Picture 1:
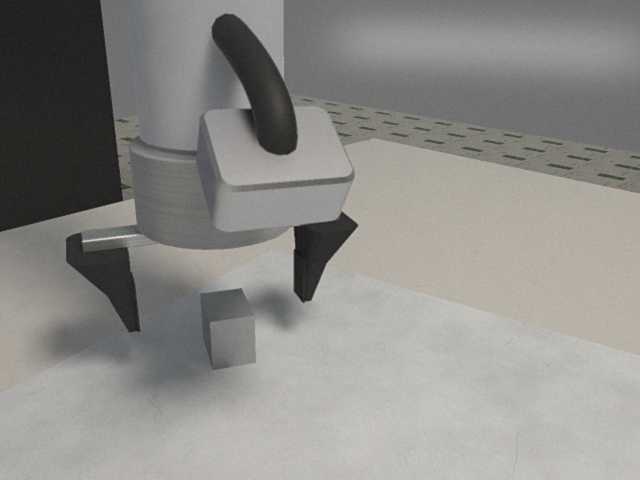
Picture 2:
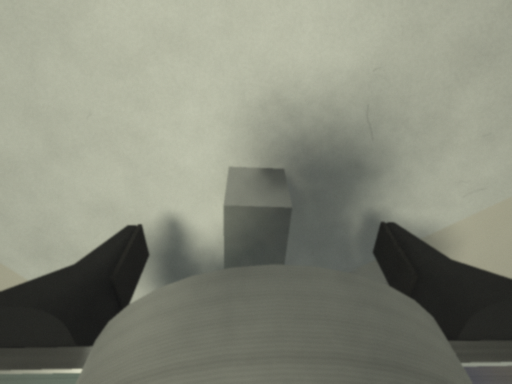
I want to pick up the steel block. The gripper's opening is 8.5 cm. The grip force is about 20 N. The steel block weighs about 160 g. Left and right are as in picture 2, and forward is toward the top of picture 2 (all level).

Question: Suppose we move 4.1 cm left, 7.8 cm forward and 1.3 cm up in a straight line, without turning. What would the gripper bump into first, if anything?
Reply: Nothing
